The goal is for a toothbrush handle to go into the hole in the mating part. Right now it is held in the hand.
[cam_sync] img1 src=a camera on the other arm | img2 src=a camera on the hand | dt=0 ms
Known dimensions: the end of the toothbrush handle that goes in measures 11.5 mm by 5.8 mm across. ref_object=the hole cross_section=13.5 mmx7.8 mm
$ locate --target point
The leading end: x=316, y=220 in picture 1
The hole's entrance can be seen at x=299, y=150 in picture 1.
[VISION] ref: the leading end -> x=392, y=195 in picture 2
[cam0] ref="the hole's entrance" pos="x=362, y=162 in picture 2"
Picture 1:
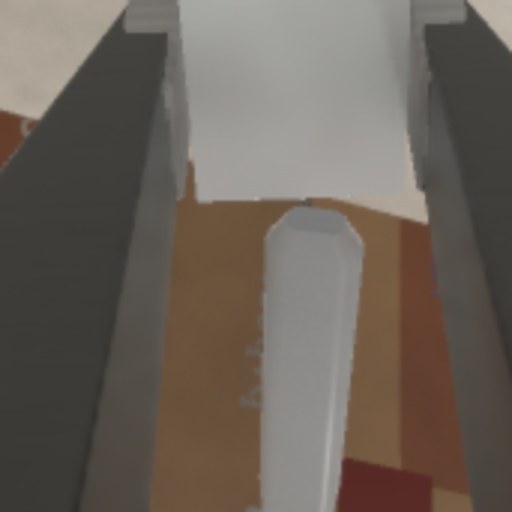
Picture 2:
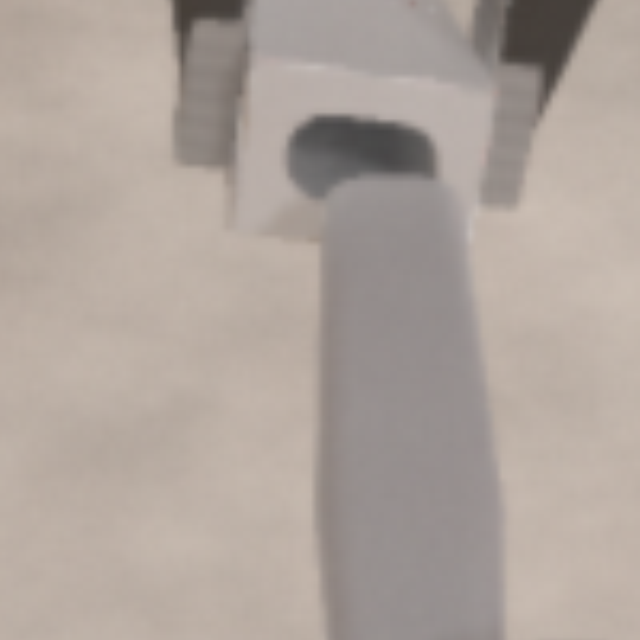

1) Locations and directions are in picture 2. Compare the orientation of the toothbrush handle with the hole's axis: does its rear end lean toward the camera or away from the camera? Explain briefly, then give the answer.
Leading end at x=392, y=195
50 mm back along its center line: x=407, y=476
If it were straight, that would be at x=465, y=417
The difference has a component of 40.8 px away from the camera
At about 15.02 px/mm, that's 40.8 / 15.02 = 2.7 mm
Its rear end leans asin(2.7 / 50) = 3° that way, so its leading end points toward the camera
Answer: Away
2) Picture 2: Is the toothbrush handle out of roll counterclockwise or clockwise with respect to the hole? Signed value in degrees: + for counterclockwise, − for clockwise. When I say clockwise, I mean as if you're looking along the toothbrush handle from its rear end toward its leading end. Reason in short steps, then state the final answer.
Across its leading end, its midline runs from x=350, y=195 to x=434, y=195
Matched to the hole, that would run from x=351, y=188 to x=433, y=201
So it's rolled about 9° counterclockwise
Answer: 9
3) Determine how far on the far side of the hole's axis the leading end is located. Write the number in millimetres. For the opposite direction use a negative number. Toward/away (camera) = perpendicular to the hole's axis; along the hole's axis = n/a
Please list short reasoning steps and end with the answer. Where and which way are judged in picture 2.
Picture 2: leading end at x=392, y=195, hole at x=362, y=162
Picture 1: leading end at x=316, y=220, hole at x=299, y=150
Let g be the gap along the axis, d the offset away from picture 2's camera, and s the offset to the right in picture 2
s ≈ 1.6 mm
In picture 2 it looks 3.2 mm out along the axis: 0.26 g + 0.96 d - 0.02 s = 3.2
In picture 1 it looks 7.8 mm out along the axis: 0.76 g - 0.59 d + 0.29 s = 7.8
Solving: g = 10.1 mm, d = 0.6 mm
Answer: 0.6
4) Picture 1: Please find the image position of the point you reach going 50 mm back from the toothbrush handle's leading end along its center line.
x=300, y=461
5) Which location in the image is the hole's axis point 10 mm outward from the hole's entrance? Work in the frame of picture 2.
x=372, y=194
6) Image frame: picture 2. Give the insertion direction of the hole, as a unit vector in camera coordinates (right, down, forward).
[-0.09, -0.40, 0.91]
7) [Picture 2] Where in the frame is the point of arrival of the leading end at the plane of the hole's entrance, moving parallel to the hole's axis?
x=381, y=163
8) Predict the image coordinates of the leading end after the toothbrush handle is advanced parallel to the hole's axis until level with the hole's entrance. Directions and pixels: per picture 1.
x=314, y=150
